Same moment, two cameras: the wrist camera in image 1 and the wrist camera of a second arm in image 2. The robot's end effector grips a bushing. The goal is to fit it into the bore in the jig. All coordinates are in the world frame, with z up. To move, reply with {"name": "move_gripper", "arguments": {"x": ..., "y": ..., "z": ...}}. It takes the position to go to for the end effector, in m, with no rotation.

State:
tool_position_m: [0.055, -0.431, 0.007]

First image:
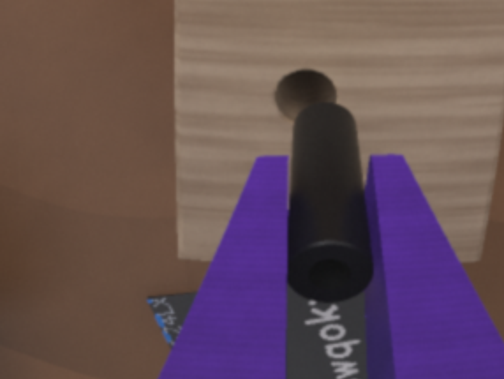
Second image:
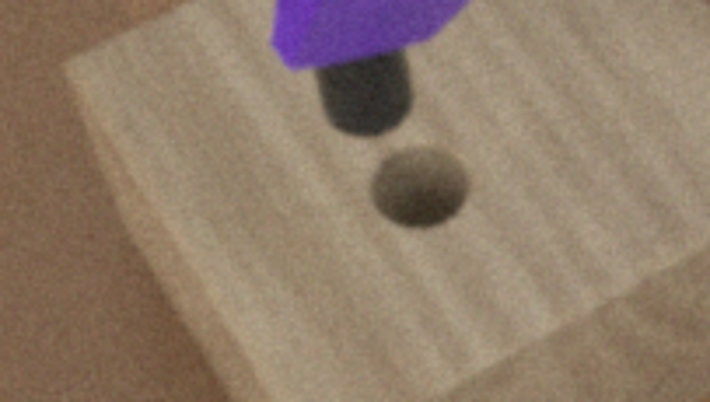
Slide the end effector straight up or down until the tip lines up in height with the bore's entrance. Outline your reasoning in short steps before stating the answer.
Now at [0.055, -0.431, 0.007]
Move by [0.000, 0.000, -0.011]
x: 0.055 + 0.000 = 0.055
y: -0.431 + 0.000 = -0.431
z: 0.007 - 0.011 = -0.004
Final answer: {"name": "move_gripper", "arguments": {"x": 0.055, "y": -0.431, "z": -0.004}}
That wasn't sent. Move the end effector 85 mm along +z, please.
{"name": "move_gripper", "arguments": {"x": 0.055, "y": -0.431, "z": 0.092}}
